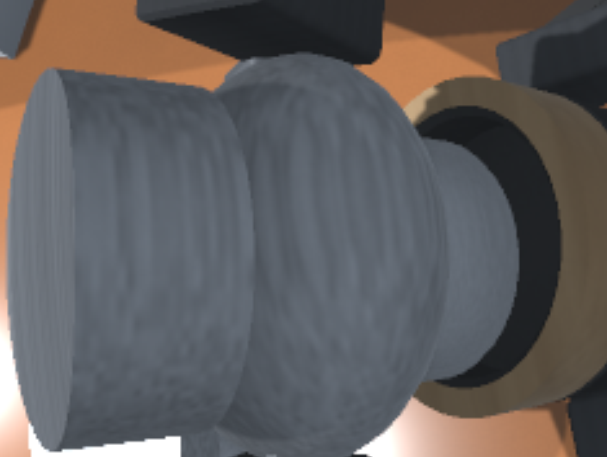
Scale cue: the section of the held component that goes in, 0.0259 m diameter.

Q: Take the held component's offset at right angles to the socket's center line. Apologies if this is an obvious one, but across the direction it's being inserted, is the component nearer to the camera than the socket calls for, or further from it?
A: further
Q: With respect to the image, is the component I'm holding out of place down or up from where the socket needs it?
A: down
